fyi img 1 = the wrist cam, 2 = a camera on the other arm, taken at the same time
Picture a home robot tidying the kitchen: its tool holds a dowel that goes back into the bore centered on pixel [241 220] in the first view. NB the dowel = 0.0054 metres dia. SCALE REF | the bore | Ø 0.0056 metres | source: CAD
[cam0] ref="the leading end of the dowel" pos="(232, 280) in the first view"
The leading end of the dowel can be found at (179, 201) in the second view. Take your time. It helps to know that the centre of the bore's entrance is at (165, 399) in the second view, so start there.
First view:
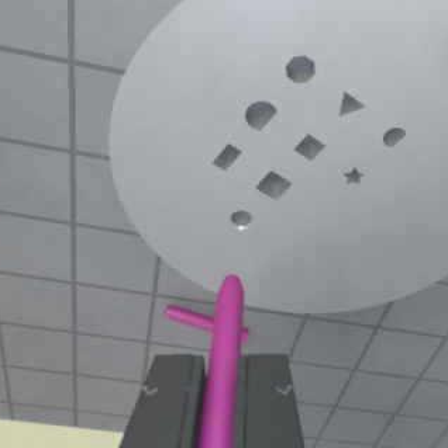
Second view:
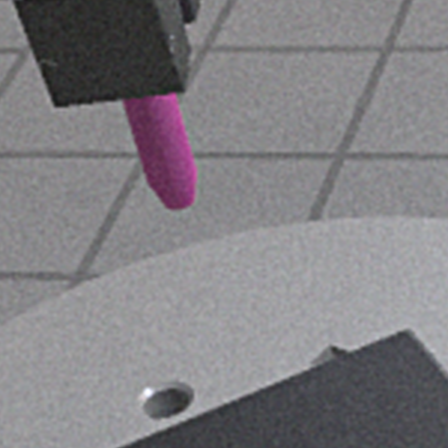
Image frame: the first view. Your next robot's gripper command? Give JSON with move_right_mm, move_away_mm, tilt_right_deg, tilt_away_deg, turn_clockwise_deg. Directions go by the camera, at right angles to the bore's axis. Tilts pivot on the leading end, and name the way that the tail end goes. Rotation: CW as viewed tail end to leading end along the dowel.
{"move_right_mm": 0.7, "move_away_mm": 8.1, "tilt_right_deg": -1, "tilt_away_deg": 0, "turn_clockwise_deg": 0}
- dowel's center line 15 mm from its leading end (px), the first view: (225, 351)
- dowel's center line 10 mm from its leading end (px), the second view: (155, 121)
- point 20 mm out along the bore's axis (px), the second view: (120, 260)
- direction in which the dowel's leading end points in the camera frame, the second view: [0.09, 0.72, 0.69]
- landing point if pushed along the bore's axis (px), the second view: (234, 393)
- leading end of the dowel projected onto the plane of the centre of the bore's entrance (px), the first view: (241, 197)
